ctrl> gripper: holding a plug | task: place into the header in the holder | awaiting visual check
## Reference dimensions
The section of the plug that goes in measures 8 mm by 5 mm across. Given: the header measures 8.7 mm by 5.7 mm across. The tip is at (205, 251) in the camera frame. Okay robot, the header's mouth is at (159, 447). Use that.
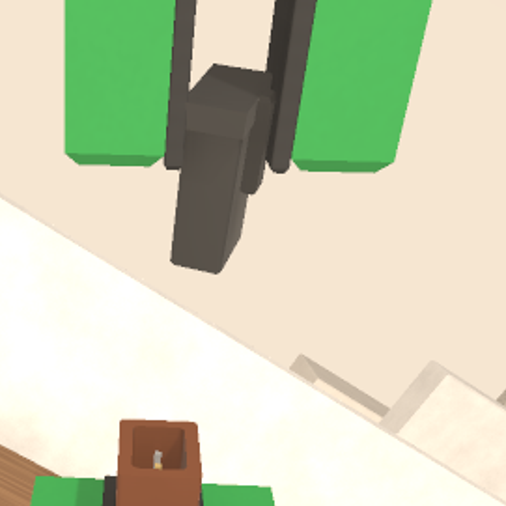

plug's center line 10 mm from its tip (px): (221, 143)
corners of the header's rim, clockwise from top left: (133, 425), (184, 427), (187, 470), (131, 467)
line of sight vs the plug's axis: 62°
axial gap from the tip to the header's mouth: 19.0 mm
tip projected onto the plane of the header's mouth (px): (187, 424)
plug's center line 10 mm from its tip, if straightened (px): (218, 136)
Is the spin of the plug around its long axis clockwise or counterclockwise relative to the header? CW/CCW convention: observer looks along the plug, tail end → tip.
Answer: clockwise
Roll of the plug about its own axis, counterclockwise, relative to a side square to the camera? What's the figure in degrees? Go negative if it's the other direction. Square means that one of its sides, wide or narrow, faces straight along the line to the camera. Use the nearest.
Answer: -12
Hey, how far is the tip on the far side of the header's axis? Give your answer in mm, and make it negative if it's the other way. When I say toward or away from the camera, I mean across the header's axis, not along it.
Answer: 5.3
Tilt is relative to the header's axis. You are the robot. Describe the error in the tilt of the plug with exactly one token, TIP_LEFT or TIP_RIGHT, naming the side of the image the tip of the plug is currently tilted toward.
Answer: TIP_LEFT
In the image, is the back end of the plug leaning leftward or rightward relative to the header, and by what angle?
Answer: Rightward, 2°
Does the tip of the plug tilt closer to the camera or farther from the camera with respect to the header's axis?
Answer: farther
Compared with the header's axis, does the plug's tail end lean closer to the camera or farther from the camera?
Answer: closer
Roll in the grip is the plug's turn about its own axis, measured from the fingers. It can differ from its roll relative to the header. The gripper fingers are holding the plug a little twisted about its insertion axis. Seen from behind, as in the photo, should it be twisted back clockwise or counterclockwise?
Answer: Counterclockwise
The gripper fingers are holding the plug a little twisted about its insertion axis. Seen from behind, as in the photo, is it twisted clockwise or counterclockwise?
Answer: Clockwise
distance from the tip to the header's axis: 6.0 mm
